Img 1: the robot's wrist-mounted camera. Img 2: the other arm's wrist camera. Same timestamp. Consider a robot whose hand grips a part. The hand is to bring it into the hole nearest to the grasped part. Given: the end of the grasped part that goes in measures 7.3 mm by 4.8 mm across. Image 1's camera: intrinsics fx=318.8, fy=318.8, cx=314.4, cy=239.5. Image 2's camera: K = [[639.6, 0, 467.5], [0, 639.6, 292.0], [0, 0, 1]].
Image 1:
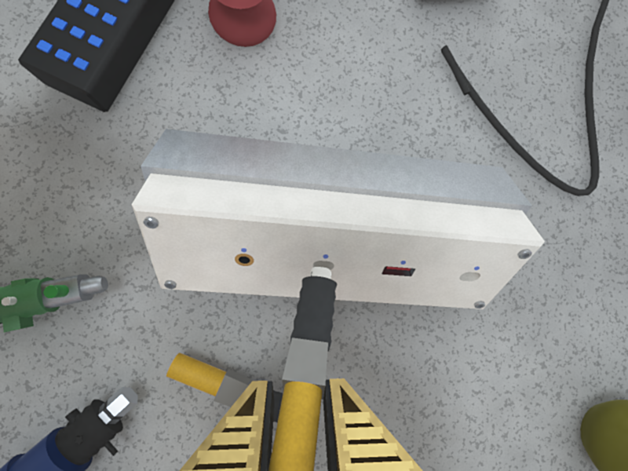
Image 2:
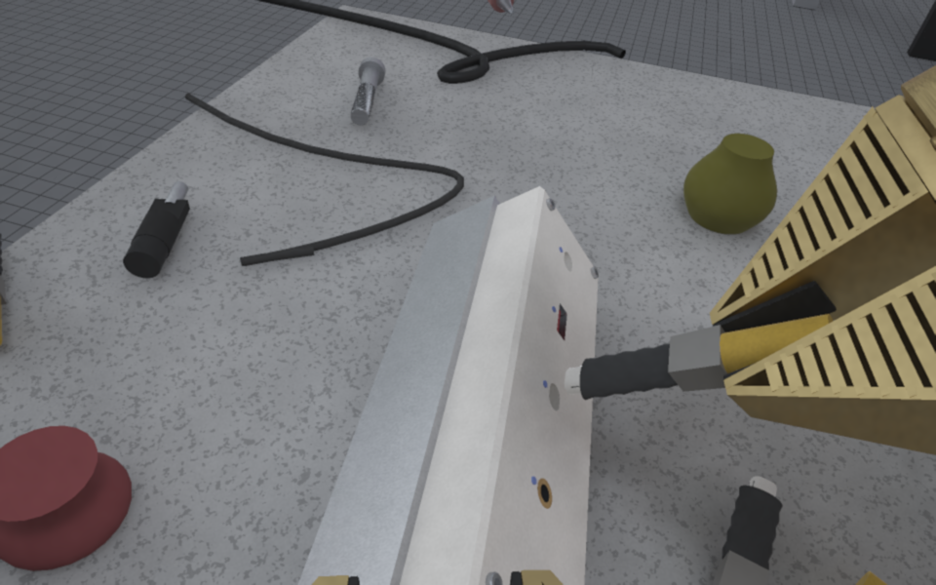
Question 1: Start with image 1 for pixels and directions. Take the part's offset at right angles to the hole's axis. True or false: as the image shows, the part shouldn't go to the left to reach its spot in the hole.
True

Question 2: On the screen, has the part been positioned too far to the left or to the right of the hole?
It has been positioned too far to the left.

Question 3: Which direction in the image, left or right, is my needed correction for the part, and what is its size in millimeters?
Right, 0.9 mm

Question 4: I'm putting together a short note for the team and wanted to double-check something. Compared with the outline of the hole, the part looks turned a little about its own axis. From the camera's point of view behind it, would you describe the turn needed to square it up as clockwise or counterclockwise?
Clockwise

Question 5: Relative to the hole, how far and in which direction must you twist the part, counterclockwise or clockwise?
Twist it 6° clockwise.

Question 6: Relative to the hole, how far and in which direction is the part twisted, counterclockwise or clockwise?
It's twisted 6° counterclockwise.

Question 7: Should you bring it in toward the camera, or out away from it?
Out away from it

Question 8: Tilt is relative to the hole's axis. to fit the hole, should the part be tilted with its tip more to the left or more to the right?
left

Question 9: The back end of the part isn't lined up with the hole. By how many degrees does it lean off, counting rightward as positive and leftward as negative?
-8°

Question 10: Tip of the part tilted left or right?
Right

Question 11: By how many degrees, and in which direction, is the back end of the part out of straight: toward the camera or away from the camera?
2°, toward the camera
